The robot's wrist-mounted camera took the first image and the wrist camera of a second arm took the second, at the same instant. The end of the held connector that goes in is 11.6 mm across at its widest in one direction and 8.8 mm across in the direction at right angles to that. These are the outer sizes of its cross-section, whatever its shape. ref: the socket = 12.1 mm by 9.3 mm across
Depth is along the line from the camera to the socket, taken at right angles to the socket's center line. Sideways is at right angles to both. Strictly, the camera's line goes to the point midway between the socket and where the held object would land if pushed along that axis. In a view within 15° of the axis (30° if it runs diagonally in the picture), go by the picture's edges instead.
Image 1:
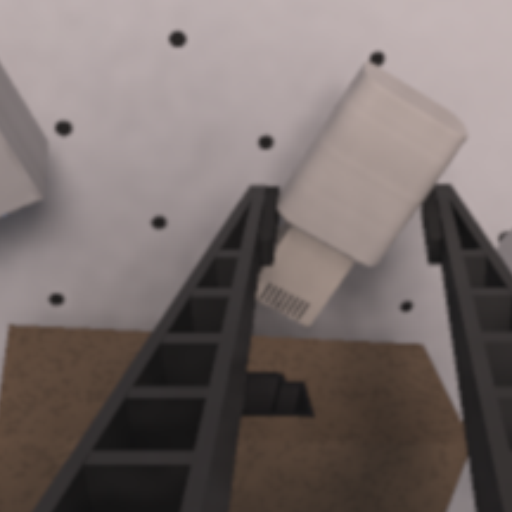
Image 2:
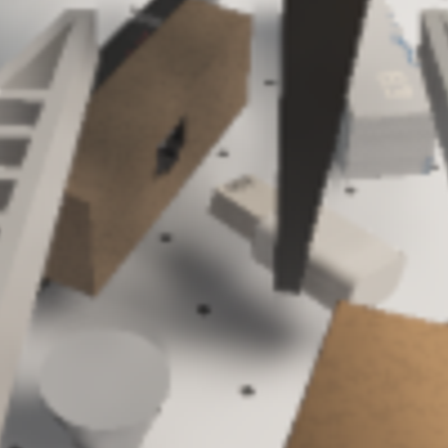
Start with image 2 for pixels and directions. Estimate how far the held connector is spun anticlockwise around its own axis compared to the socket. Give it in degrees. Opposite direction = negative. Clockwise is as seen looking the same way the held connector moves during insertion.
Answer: -14

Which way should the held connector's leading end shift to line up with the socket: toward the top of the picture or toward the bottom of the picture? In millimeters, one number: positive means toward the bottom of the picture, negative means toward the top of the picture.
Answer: -5.4

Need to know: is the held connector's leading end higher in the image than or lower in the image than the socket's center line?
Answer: Lower

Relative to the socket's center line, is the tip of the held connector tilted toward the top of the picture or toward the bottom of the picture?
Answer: Up

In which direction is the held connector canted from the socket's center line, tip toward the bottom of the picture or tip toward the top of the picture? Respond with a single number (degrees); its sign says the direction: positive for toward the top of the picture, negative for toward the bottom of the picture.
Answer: 12

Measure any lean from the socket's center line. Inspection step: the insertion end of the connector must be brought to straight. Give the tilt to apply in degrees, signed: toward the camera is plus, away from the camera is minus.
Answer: 15°

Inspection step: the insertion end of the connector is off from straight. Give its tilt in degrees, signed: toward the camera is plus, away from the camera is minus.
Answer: -15°

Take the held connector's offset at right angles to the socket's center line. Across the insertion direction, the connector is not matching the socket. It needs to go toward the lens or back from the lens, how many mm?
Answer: Toward the lens, 5.1 mm.

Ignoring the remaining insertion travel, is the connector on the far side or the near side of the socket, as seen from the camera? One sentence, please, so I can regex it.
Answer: It is on the far side.
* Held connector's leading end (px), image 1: (278, 301)
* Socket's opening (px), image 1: (269, 398)
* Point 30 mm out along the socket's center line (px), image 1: (306, 241)
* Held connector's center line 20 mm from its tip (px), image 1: (343, 206)
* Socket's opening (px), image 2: (171, 146)
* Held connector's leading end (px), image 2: (228, 192)
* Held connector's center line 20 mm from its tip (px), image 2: (298, 238)
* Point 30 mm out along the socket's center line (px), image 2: (301, 189)
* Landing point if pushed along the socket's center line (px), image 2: (170, 172)
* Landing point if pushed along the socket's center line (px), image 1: (262, 369)

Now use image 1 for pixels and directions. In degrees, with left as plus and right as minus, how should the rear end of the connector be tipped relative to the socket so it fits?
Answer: +19°

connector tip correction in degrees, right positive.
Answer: 19

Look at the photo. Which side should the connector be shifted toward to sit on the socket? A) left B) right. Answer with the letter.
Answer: B

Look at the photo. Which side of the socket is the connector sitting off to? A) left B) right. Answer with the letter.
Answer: A
